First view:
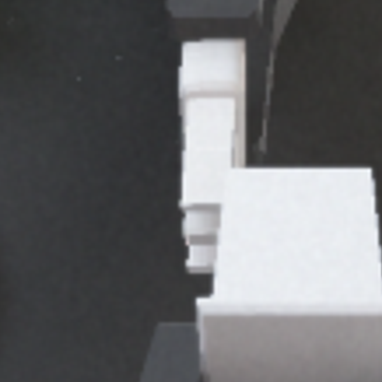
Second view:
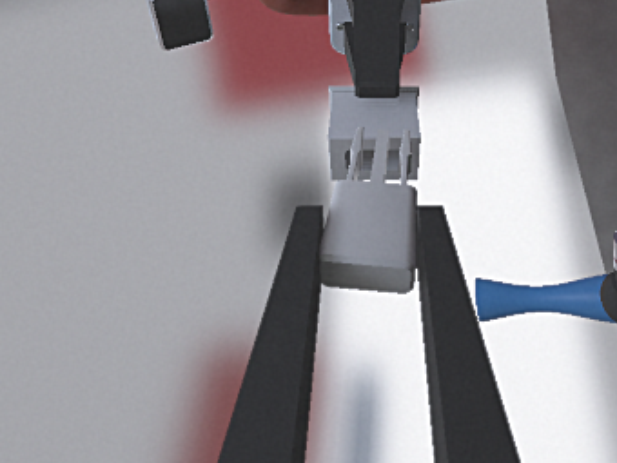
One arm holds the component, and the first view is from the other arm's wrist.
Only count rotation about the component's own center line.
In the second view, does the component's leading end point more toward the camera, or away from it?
away
